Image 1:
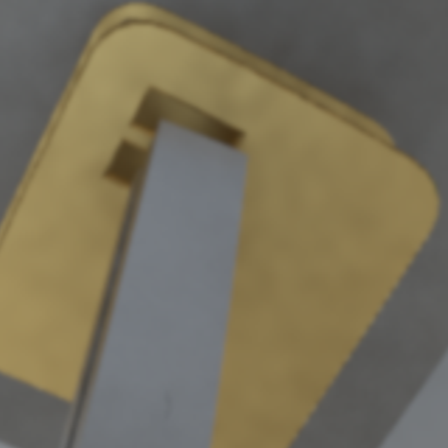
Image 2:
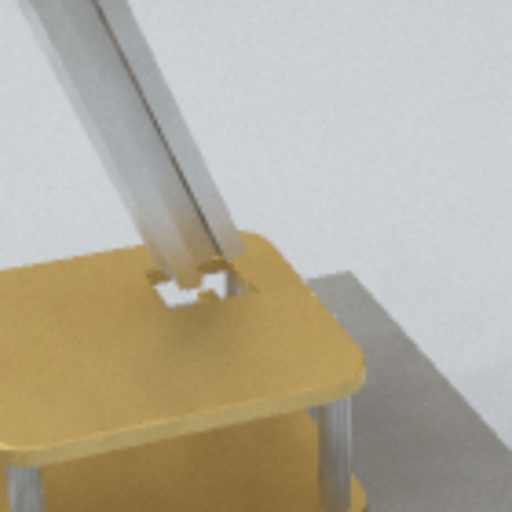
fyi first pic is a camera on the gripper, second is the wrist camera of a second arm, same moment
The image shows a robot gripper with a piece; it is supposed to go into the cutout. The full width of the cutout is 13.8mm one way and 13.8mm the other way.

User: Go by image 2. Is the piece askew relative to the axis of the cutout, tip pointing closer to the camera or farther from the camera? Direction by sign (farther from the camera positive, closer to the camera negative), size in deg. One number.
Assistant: 6.0
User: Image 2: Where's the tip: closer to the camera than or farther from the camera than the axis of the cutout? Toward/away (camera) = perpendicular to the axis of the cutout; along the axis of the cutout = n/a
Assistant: closer
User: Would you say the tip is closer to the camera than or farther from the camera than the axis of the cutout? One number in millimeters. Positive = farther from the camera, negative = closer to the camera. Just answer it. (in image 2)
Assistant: -1.8
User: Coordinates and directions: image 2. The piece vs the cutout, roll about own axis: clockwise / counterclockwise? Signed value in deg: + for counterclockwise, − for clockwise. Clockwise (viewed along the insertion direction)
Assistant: 4.9
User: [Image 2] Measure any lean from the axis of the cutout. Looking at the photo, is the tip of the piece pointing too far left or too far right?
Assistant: It's pointing too far right.
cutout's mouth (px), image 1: (174, 154)
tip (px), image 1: (187, 171)
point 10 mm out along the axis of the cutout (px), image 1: (177, 173)
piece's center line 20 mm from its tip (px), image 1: (169, 263)
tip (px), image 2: (200, 256)
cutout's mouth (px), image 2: (199, 280)
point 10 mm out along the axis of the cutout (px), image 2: (195, 223)
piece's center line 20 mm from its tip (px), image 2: (148, 154)
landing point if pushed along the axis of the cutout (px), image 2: (202, 285)
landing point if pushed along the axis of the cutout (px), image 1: (185, 161)
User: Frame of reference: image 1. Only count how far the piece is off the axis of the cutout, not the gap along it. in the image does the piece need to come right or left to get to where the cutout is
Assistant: left
